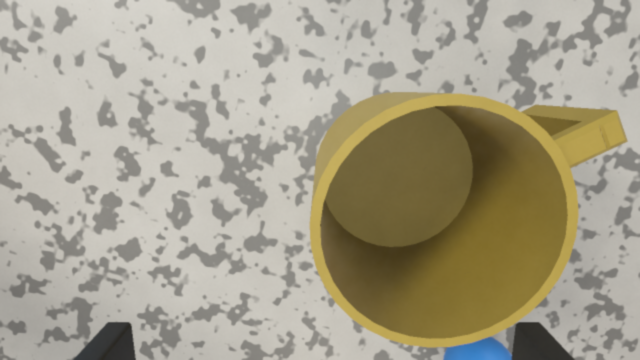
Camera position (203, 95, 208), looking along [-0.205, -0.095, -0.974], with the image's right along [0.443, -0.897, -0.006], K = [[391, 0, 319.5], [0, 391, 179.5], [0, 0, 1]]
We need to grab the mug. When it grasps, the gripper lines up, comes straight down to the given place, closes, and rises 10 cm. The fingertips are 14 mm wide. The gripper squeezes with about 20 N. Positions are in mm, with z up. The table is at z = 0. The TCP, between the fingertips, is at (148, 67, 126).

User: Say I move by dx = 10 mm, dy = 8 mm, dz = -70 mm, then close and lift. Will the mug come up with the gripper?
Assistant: Yes.

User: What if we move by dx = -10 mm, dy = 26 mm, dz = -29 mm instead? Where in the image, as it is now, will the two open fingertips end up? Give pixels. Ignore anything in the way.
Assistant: (91, 284) and (378, 283)

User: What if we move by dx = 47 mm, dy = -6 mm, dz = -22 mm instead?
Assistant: (255, 174) and (586, 173)

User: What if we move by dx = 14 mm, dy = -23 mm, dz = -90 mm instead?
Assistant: (282, 221) and (478, 221)

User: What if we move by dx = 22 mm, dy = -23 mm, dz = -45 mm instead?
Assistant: (279, 242) and (540, 242)

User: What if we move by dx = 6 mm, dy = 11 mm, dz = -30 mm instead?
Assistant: (154, 259) and (447, 259)

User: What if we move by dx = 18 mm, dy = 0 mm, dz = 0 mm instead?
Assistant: (162, 291) and (553, 291)
